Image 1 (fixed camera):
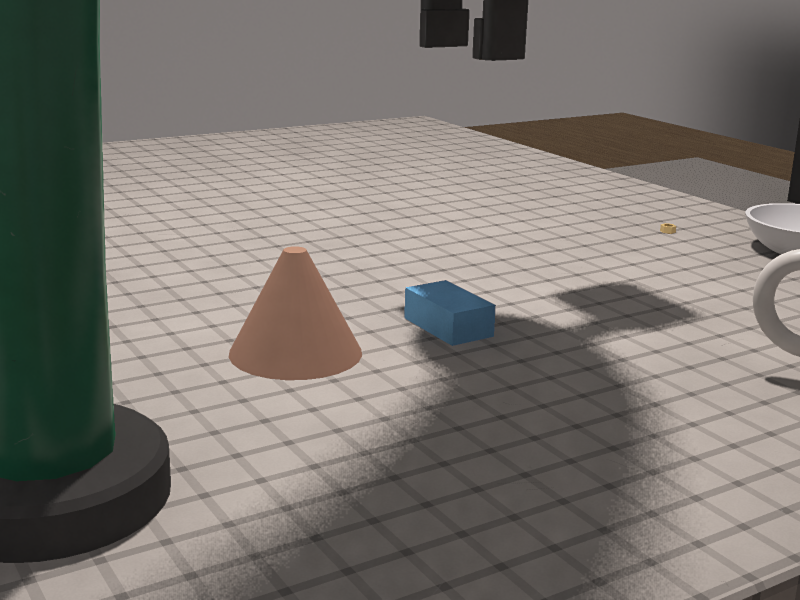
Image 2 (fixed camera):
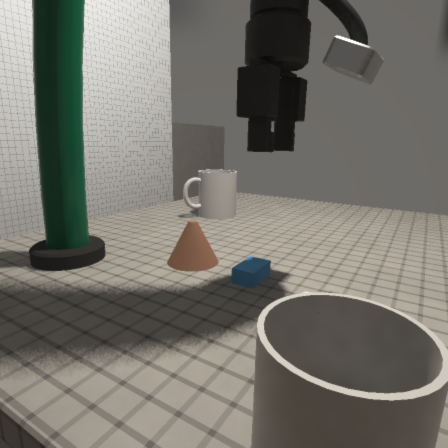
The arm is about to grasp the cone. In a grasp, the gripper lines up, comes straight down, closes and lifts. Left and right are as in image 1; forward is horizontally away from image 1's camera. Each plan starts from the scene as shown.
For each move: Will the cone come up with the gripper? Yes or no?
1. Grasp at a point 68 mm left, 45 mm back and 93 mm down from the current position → No
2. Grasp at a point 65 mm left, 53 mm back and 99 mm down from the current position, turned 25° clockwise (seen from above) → No
